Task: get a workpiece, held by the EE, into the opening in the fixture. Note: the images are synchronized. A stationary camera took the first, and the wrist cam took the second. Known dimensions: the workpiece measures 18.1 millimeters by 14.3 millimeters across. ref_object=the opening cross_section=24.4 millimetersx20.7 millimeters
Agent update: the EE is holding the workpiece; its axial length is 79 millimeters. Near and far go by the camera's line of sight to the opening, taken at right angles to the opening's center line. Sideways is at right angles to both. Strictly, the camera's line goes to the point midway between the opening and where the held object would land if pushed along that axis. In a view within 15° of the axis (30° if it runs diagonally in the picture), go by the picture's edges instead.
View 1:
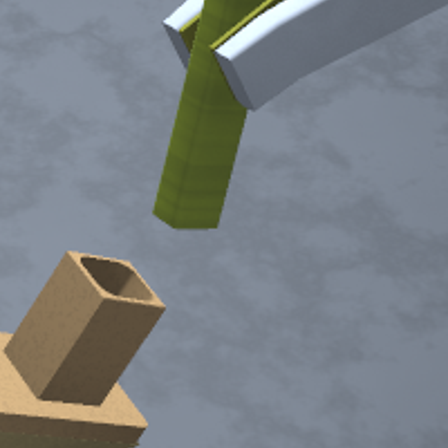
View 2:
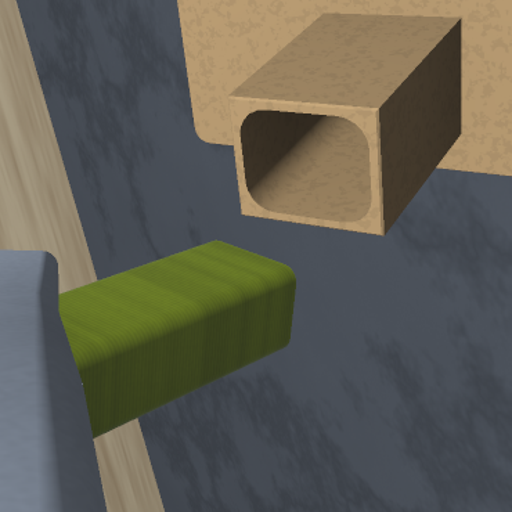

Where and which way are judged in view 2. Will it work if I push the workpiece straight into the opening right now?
Not yet. Tilt the workpiece's tail end 18° right and 4° farther from the camera, pivoting on its leading end. Roll it 4° counterclockwise, as seen from its tail end. Shift the workpiece 7.3 mm left and 3.5 mm closer to the camera. Then push it straight in.
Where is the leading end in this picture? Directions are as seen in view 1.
[184, 220]
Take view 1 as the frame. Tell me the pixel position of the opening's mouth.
[117, 278]
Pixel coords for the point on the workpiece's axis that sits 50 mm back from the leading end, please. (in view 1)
[222, 70]
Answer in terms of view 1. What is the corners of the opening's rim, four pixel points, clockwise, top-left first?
[74, 254], [127, 263], [159, 303], [105, 294]
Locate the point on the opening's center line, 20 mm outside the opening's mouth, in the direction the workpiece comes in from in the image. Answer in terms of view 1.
[148, 230]
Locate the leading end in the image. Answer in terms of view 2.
[248, 293]
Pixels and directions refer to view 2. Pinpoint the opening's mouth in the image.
[304, 166]
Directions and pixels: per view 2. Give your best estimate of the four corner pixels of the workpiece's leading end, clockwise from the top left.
[209, 236], [299, 268], [289, 352], [203, 315]
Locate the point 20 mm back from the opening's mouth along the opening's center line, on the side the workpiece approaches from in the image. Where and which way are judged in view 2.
[254, 220]
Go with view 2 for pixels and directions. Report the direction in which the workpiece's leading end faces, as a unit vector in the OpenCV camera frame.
[0.71, -0.25, 0.65]
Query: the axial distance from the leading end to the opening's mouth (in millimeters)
30.2 mm
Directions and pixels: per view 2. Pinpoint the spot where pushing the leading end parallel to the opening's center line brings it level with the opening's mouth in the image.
[324, 205]
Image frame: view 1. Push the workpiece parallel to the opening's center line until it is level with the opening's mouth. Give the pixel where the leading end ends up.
[135, 294]
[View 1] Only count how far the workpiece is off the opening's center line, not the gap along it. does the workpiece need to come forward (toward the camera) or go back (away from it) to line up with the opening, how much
back, 2.2 mm
